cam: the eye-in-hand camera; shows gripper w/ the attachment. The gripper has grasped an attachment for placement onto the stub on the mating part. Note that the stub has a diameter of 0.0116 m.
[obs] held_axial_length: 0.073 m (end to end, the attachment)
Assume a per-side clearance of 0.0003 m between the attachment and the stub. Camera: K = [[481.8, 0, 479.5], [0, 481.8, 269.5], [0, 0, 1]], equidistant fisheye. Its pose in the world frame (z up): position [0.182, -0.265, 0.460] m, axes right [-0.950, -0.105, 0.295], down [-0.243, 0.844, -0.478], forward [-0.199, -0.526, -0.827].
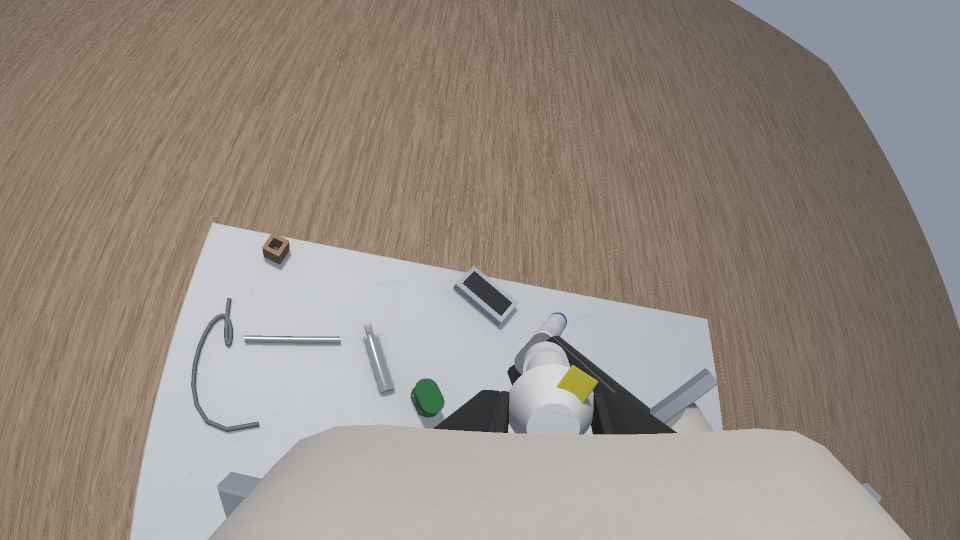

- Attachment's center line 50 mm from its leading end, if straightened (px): (526, 398)
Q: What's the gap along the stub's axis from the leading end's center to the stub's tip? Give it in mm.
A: Unclear from nearly end-on: about 0 to 20 mm. A look from the side would help.
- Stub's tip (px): (528, 362)
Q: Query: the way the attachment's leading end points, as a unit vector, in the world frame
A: [-0.30, -0.55, -0.78]
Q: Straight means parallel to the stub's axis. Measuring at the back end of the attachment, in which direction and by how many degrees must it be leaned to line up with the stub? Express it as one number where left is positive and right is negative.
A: +8°
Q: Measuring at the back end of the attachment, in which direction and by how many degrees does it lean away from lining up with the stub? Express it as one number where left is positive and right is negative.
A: -8°
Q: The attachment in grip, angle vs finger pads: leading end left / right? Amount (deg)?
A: 0°
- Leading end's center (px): (545, 363)
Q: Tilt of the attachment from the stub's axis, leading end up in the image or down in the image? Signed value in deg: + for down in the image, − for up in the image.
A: -1
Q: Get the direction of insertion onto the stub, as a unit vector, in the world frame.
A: [-0.42, -0.54, -0.73]
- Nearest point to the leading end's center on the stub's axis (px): (522, 370)
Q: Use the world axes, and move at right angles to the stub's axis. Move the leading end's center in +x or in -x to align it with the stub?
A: +x
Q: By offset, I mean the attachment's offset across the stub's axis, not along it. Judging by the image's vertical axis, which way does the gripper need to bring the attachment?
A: Down
